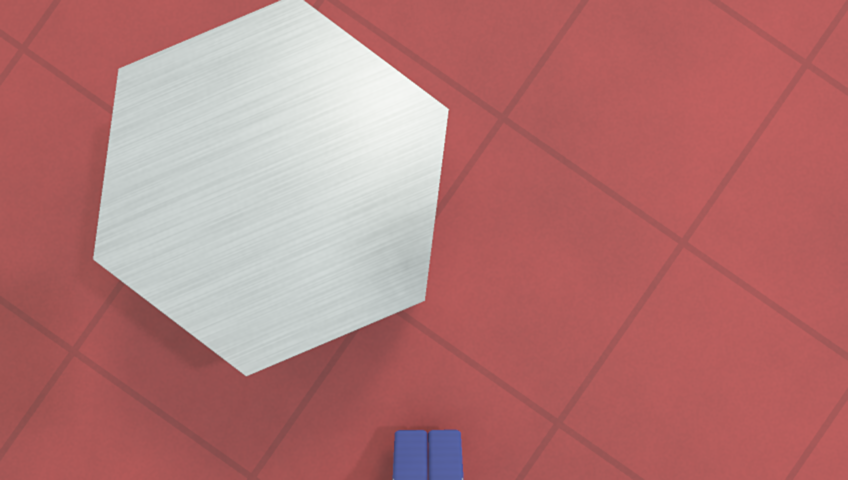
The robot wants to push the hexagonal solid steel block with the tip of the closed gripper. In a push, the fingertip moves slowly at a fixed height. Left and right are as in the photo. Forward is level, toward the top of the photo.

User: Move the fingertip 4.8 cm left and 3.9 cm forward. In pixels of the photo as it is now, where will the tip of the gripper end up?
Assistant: (215, 269)

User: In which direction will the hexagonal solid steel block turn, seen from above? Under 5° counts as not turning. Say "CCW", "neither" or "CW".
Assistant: CW
